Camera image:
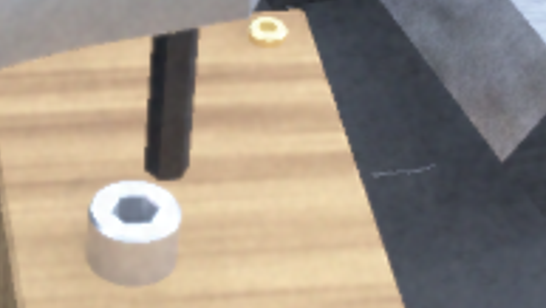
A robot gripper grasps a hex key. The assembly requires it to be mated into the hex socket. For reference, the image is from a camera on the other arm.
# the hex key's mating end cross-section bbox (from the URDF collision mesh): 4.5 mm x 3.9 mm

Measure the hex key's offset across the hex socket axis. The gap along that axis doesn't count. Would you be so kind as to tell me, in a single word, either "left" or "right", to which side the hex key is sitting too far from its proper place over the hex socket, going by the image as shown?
right

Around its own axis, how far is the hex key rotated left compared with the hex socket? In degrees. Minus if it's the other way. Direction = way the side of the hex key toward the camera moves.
-1.0

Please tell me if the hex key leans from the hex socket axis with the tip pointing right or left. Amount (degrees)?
0.3° right

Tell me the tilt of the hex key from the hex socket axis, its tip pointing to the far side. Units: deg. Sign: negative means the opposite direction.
-2.2

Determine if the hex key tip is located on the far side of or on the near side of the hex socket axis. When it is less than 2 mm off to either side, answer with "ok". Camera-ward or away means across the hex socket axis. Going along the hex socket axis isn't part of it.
near side

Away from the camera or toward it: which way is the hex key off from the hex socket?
toward

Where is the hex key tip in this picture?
(166, 170)

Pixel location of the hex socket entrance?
(134, 208)

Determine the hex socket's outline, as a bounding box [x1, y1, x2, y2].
[111, 194, 158, 223]

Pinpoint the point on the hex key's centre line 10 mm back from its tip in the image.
(171, 85)

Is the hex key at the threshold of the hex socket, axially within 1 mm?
no

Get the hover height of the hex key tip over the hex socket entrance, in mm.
8.0

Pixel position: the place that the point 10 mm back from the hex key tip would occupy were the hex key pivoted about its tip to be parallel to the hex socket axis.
(172, 87)

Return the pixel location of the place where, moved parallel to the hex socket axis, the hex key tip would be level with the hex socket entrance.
(161, 232)
